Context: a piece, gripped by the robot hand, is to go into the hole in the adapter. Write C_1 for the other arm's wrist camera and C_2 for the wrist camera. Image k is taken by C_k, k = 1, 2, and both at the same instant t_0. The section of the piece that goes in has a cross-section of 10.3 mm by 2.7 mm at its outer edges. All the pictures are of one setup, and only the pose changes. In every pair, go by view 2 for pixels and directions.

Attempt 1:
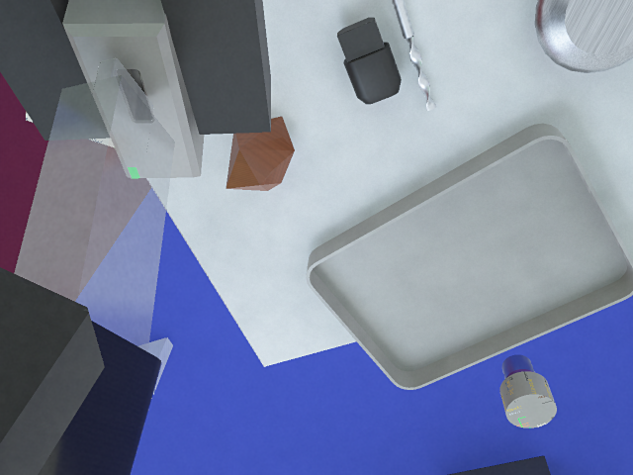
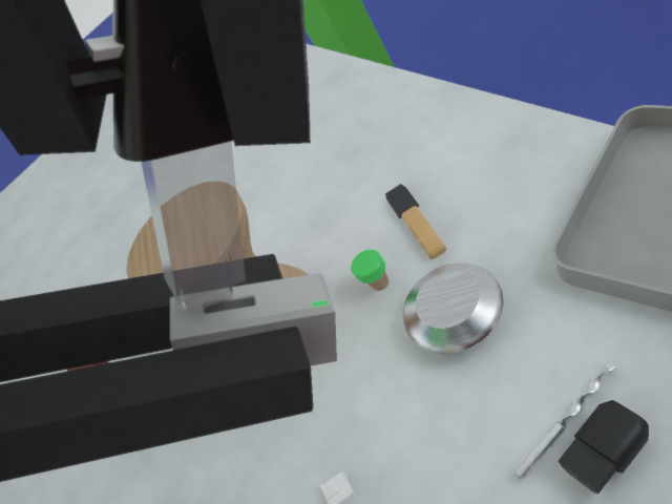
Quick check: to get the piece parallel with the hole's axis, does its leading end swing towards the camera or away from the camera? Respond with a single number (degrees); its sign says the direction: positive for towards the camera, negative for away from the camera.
1
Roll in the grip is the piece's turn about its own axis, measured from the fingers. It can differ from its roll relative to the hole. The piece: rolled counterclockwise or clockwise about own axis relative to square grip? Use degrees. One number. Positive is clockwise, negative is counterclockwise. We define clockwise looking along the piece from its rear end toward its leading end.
-28
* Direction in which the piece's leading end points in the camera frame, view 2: [-0.01, 0.80, 0.60]

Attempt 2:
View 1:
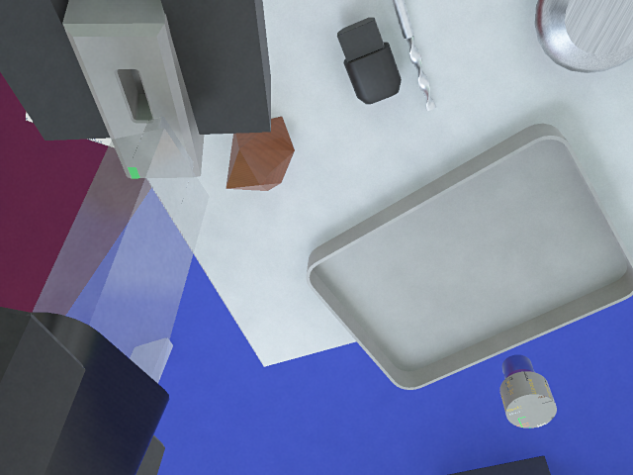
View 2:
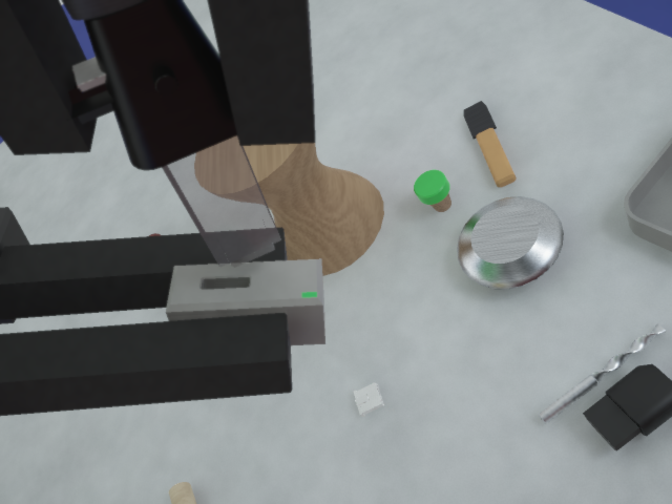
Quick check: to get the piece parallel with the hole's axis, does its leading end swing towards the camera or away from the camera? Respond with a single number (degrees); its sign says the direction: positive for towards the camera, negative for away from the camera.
5
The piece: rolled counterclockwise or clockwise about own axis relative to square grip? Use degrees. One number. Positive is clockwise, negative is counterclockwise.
-21
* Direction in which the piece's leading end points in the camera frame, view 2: [0.17, 0.57, 0.80]
